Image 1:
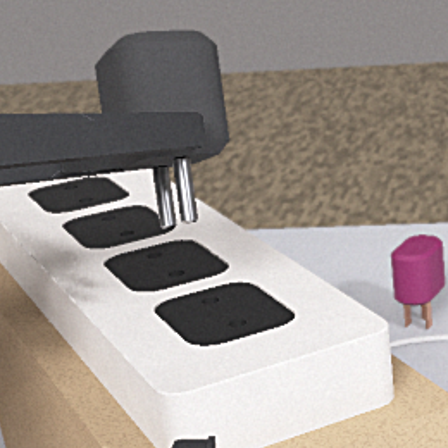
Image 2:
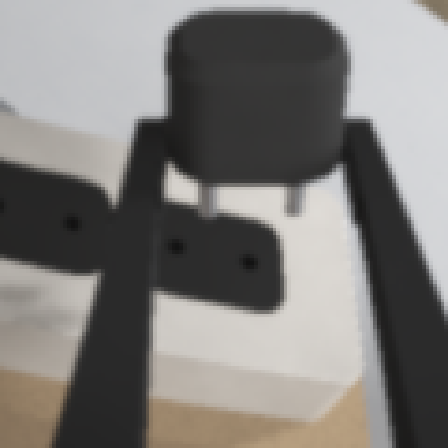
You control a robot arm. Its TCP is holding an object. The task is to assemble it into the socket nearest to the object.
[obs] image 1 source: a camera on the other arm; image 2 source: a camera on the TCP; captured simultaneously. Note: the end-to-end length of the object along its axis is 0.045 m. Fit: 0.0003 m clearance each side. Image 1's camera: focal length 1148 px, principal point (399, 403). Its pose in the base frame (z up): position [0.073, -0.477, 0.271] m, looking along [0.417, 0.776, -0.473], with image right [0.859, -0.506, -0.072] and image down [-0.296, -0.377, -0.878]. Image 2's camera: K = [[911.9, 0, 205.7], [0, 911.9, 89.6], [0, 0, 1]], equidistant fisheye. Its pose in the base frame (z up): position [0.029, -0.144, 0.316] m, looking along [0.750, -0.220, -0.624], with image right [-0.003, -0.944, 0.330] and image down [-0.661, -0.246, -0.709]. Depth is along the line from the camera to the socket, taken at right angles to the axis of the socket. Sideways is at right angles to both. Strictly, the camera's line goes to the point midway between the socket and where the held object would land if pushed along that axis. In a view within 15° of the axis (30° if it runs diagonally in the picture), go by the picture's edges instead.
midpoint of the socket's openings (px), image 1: (223, 311)
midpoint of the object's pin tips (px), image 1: (179, 225)
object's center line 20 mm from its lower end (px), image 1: (167, 145)
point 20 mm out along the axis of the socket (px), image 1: (212, 241)
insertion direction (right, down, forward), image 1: [0.07, 0.88, 0.47]
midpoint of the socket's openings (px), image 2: (212, 254)
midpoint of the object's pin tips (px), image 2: (251, 212)
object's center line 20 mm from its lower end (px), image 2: (254, 140)
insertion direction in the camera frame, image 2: [-0.33, 0.71, 0.62]
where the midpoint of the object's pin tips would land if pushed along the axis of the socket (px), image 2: (211, 279)
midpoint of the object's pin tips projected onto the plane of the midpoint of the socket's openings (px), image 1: (195, 319)
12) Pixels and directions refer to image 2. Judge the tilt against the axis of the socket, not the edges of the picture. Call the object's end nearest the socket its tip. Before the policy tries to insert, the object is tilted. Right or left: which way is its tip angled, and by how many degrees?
Right, 21 degrees
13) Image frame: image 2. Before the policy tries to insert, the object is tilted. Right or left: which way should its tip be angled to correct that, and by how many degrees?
Left, 21 degrees
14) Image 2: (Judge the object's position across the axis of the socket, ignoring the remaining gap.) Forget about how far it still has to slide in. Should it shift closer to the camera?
No
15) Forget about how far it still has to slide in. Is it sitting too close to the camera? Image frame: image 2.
Yes
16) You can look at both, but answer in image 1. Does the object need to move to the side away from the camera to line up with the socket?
Yes
